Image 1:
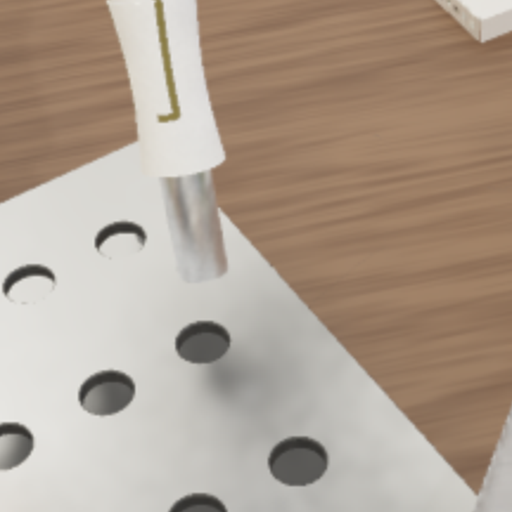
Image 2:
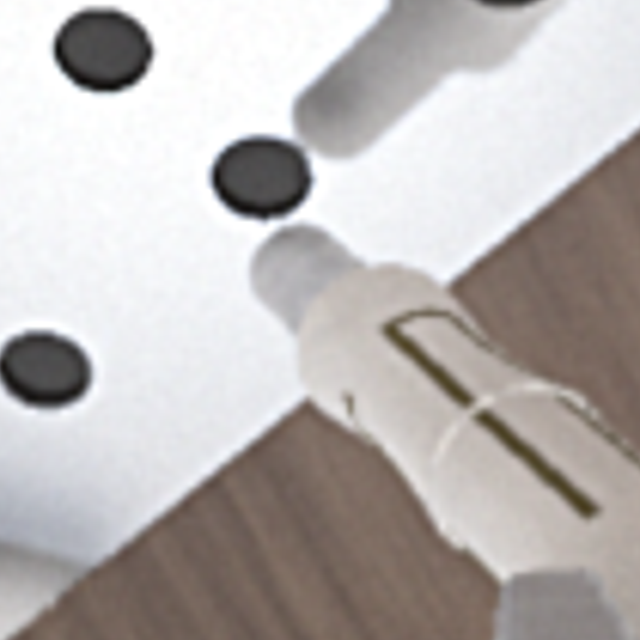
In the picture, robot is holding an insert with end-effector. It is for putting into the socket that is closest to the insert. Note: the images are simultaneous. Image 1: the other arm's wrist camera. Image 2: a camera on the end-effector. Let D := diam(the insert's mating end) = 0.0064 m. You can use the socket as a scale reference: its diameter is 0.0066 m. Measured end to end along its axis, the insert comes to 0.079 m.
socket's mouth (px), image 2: x=260, y=178
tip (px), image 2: x=293, y=266
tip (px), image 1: x=203, y=273
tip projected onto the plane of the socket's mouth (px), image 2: x=305, y=184
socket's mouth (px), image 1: x=202, y=341
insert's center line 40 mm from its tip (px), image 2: x=564, y=514
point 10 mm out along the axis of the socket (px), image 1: x=194, y=291
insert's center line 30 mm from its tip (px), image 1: x=158, y=34
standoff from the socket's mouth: 10.2 mm
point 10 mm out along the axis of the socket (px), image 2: x=247, y=258
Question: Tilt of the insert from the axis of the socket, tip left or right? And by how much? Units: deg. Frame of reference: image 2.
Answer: left, 22°
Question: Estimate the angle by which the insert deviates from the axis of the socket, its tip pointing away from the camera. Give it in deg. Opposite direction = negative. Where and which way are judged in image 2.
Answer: 16
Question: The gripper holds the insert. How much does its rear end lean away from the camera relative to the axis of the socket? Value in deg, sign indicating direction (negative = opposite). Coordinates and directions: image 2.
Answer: -16
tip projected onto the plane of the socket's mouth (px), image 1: x=212, y=325
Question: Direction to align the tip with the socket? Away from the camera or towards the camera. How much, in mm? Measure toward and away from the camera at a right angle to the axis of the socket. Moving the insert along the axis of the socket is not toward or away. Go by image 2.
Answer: 0.0 mm
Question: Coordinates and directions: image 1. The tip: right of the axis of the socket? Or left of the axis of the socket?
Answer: right
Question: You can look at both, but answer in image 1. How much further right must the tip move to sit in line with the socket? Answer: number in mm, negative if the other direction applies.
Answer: -1.5
